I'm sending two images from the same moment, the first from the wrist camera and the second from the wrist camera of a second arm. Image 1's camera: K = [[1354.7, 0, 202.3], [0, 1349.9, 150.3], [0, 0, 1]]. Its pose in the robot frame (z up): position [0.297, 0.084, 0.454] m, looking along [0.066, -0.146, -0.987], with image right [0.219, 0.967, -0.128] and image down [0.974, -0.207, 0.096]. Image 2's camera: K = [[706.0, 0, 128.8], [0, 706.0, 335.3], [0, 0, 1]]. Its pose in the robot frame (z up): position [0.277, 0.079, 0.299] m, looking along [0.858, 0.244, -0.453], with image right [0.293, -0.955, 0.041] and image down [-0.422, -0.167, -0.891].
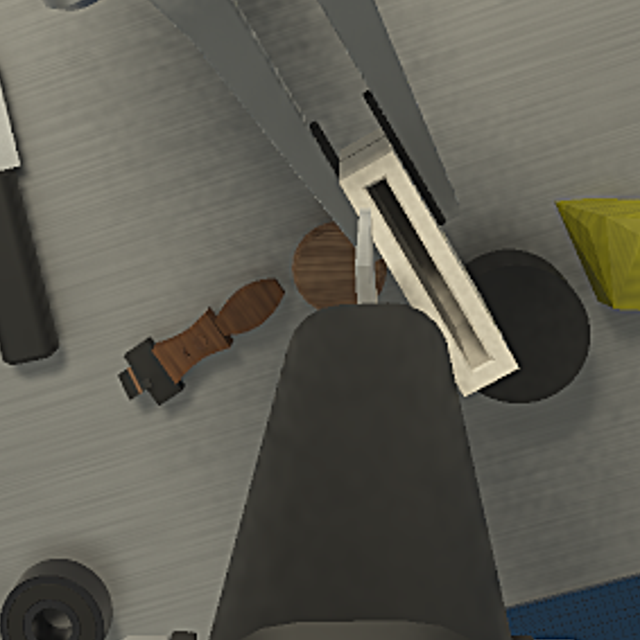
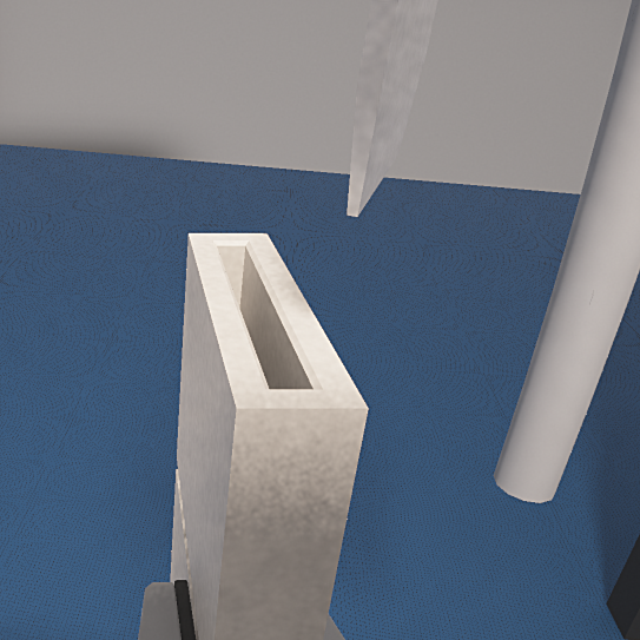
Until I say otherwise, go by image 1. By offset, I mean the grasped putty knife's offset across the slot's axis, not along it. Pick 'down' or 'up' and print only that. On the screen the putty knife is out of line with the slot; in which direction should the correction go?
up

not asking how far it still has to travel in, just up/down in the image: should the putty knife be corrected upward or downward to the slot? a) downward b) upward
b

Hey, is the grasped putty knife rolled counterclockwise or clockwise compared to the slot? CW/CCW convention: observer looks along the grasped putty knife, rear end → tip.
Clockwise

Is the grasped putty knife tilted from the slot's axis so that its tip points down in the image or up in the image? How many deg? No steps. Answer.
1° up

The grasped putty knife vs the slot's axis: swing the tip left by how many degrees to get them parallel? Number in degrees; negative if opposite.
1

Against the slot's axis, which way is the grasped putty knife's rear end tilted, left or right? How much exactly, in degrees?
1° left
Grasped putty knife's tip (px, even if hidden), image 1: [372, 303]
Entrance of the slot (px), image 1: [428, 274]
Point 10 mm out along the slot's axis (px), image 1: [433, 288]
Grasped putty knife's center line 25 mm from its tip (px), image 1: [371, 352]
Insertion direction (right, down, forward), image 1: [0.10, -0.08, 0.99]
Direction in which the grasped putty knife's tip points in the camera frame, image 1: [0.13, -0.10, 0.99]
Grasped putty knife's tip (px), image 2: [376, 180]
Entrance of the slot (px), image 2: [255, 298]
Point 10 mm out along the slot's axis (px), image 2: [267, 177]
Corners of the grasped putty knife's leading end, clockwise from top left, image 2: [389, 155], [397, 156], [358, 215], [347, 214]
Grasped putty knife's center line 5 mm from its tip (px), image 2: [390, 109]
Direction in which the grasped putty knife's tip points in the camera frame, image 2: [-0.04, 0.89, 0.45]
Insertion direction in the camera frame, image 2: [-0.01, 0.89, 0.45]
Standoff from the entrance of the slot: 10.4 mm
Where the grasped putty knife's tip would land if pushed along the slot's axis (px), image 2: [354, 310]
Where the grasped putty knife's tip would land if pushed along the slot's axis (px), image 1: [370, 288]

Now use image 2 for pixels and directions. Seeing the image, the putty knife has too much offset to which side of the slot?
The right
